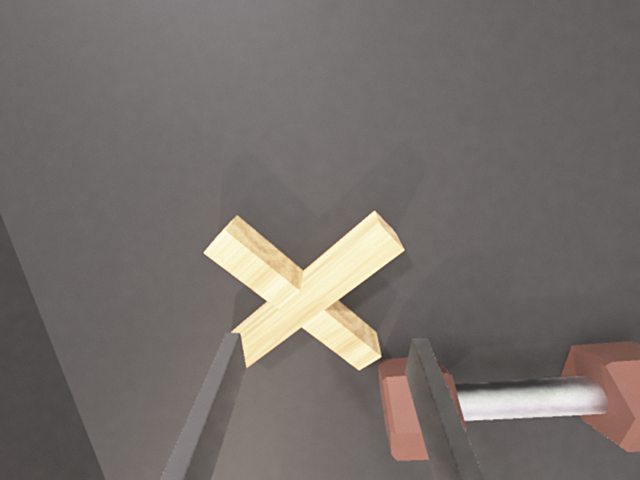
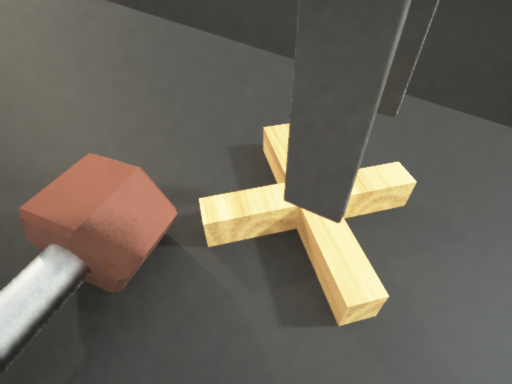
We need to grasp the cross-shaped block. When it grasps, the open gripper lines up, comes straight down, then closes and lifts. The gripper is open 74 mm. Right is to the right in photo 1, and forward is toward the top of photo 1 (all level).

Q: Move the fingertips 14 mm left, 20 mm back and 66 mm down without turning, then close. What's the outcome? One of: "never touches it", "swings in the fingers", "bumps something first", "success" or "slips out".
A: success
